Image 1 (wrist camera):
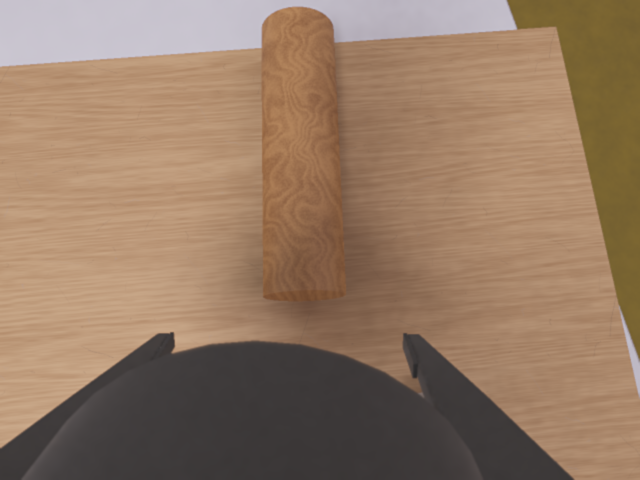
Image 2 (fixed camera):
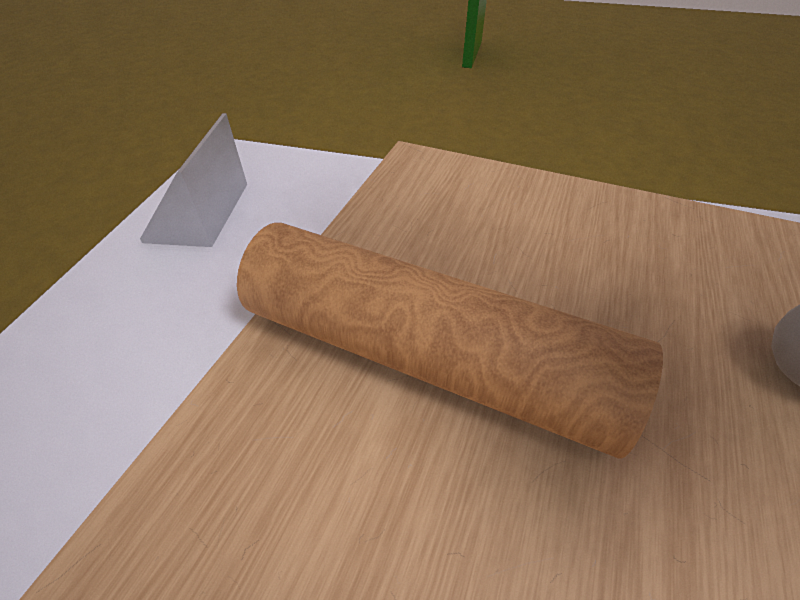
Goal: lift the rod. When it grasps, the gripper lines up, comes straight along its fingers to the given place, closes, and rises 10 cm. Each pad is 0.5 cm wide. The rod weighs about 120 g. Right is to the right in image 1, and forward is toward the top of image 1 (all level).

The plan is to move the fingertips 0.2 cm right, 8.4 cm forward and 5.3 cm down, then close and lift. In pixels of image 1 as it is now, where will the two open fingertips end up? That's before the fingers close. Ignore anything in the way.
(222, 164) and (382, 165)

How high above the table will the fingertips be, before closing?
4.6 cm

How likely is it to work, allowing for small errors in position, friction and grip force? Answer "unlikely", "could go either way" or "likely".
unlikely

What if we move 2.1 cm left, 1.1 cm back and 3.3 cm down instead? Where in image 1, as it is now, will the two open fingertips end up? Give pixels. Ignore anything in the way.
(142, 372) and (336, 373)

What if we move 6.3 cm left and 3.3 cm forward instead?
(2, 241) and (220, 242)
